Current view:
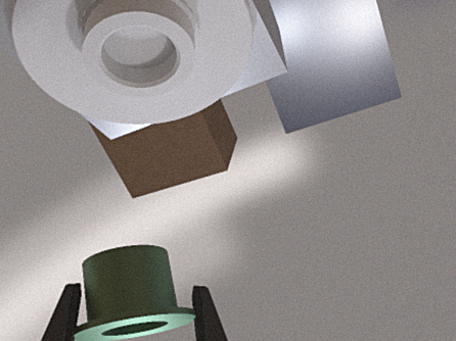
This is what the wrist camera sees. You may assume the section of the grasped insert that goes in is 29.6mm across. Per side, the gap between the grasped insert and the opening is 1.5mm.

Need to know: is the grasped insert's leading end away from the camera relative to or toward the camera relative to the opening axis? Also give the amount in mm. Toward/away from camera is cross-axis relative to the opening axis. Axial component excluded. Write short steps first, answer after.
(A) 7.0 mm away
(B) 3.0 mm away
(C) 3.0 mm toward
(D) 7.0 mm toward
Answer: Leading end at (125, 259), opening at (138, 59)
Gap along the axis ≈ 87.7 mm
Pushed straight in, it lands at (133, 70)
Its miss has a component of 11.8 px away from the camera
Scale that way ≈ 1.69 px/mm
Offset = 11.8 / 1.69 = 7.0 mm
Answer: A
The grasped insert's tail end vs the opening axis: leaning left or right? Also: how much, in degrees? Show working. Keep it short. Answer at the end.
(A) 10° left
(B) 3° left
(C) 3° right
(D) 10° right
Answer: Leading end at (125, 259)
20 mm back along its center line: (133, 319)
If it were straight, that would be at (122, 319)
The difference has a component of 10.9 px right
At about 3.11 px/mm, that's 10.9 / 3.11 = 3.5 mm
Its tail end leans asin(3.5 / 20) = 10° that way, so its leading end points left
Answer: D
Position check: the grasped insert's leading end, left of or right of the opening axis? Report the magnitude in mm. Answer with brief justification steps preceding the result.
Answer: Leading end at (125, 259), opening at (138, 59)
Gap along the axis ≈ 87.7 mm
Pushed straight in, it lands at (133, 70)
Its miss has a component of 4.9 px left
Scale that way ≈ 2.3 px/mm
Offset = 4.9 / 2.3 = 2.1 mm
Answer: Left, 2.1 mm
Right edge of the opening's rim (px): (176, 61)
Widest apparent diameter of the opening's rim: 76 px
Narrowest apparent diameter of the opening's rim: 57 px
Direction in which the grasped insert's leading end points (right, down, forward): [-0.16, -0.89, 0.43]
